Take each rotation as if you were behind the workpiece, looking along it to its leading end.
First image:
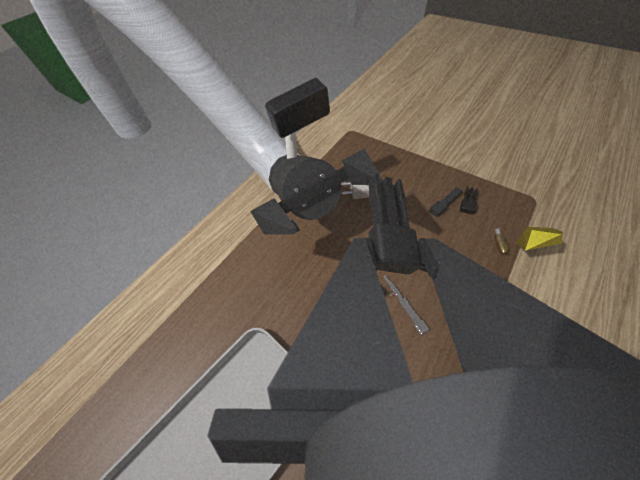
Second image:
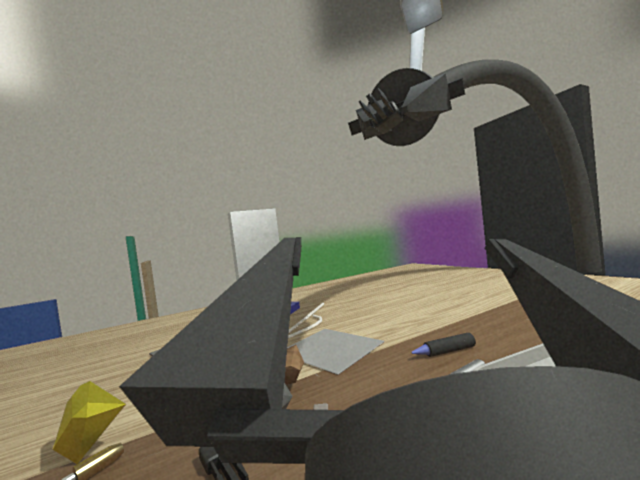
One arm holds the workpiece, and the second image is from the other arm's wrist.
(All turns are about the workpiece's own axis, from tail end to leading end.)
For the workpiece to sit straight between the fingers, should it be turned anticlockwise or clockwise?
Anticlockwise

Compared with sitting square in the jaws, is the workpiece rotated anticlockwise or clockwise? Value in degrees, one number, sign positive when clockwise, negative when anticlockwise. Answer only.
17.9
